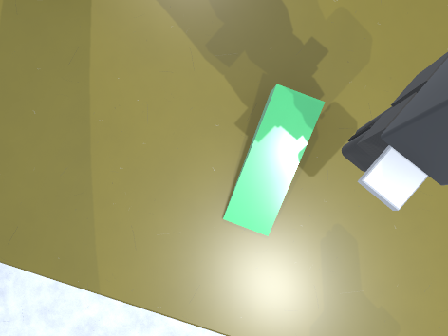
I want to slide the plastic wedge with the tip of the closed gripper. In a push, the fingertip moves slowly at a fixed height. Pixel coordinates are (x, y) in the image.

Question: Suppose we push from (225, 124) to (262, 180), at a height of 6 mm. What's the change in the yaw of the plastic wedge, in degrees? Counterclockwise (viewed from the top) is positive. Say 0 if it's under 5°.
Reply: 33
